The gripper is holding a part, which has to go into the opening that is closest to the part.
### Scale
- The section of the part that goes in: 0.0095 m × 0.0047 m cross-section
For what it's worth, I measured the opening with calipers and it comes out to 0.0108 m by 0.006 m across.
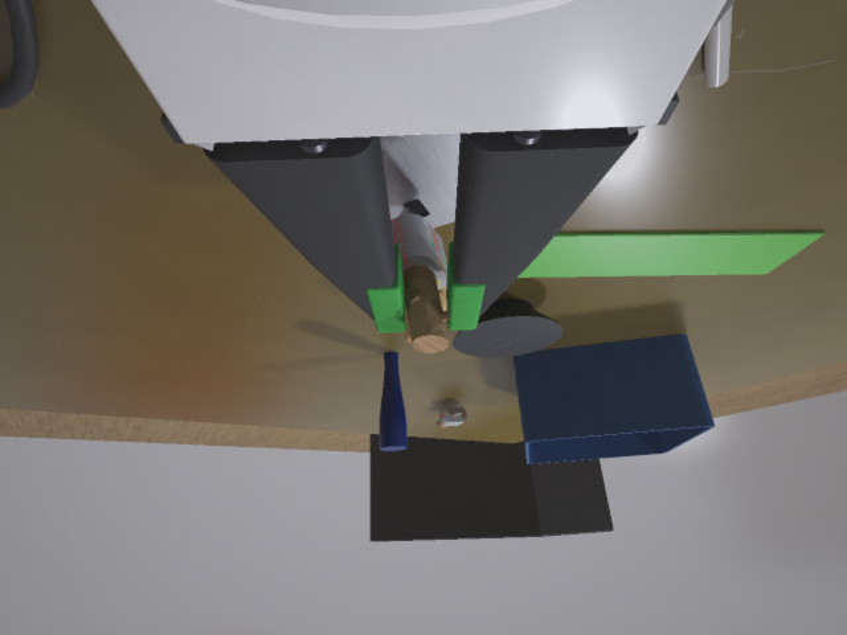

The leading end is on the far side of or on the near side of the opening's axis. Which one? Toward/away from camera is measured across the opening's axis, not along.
near side

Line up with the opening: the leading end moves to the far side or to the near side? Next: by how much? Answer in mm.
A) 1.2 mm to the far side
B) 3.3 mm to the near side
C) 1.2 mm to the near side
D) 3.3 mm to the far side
A

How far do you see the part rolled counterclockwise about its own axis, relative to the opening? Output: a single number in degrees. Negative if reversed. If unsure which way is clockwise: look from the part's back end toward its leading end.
2

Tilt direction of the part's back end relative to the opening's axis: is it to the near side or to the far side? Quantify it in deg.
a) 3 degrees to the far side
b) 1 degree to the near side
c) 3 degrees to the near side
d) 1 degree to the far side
c

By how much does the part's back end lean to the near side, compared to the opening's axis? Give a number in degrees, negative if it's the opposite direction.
3

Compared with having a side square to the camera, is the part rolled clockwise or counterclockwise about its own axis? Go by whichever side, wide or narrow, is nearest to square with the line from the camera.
counterclockwise

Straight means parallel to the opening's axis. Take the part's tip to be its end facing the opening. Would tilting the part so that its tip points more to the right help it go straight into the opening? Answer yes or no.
yes

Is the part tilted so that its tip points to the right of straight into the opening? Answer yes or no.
no

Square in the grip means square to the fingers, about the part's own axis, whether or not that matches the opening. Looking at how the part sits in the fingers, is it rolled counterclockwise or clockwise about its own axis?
counterclockwise

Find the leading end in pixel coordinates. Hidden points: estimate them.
[407, 210]

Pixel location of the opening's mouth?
[416, 209]

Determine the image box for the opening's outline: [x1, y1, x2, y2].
[403, 199, 429, 219]

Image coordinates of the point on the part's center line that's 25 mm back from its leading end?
[416, 264]

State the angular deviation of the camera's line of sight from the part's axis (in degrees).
50 degrees

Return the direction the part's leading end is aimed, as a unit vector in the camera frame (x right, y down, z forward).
[-0.15, -0.88, 0.46]

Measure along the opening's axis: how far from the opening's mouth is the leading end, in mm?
1.3 mm

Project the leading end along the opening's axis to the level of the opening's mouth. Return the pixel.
[407, 207]
